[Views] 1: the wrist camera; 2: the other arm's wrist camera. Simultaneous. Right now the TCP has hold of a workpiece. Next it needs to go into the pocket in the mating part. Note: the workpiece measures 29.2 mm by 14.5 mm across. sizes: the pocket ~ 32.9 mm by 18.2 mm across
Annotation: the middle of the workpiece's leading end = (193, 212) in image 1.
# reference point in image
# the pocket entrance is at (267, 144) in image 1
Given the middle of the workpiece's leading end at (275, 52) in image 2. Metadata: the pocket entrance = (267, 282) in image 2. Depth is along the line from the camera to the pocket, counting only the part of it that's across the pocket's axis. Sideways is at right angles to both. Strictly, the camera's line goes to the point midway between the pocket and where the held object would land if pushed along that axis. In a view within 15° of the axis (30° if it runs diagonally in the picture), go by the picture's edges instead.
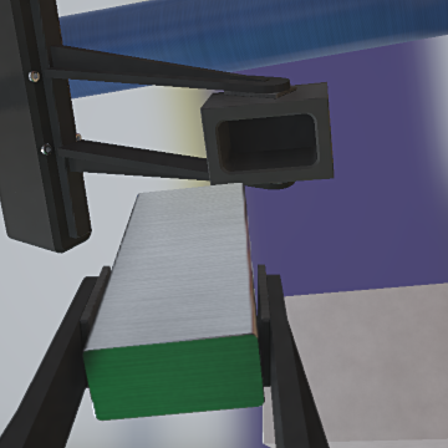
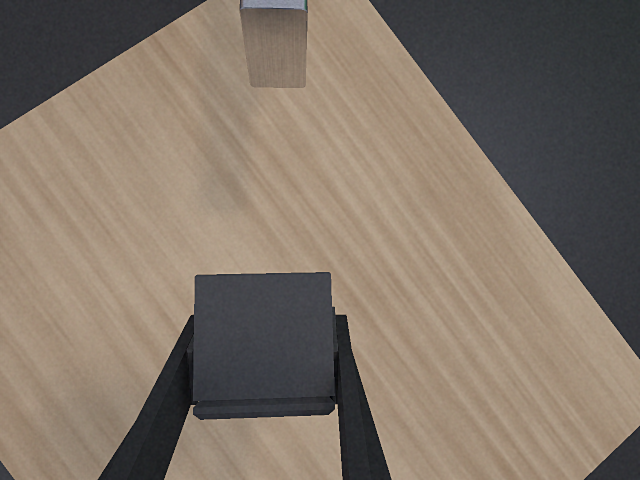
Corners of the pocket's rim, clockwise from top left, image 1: (216, 122), (313, 113), (318, 165), (223, 173)
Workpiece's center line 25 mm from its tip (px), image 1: (188, 252)
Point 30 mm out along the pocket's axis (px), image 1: (259, 170)
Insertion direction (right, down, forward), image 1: [0.14, -0.31, 0.94]
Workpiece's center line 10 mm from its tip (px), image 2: (276, 17)
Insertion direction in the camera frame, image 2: [0.03, 0.98, -0.17]
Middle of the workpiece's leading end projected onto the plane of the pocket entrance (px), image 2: (279, 275)
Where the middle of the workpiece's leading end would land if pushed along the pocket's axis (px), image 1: (220, 156)
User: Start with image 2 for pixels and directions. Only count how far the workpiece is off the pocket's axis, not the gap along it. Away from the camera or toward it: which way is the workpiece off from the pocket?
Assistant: toward
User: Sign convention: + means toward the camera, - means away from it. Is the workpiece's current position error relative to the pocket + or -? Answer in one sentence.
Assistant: The error is +.
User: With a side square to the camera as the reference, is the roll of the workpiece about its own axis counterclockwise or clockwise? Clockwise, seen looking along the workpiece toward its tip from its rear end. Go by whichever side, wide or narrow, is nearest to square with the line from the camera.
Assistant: Clockwise
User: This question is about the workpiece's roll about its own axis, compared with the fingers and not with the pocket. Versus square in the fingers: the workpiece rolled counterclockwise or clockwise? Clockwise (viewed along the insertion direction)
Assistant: Counterclockwise
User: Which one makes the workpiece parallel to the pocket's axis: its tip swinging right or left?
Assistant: Right
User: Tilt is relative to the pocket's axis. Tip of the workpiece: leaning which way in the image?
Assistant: Left
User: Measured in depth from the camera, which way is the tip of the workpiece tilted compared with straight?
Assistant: Toward the camera
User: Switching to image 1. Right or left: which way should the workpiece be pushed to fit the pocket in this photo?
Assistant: It should be pushed to the right.
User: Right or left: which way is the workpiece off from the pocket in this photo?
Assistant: It's off to the left.
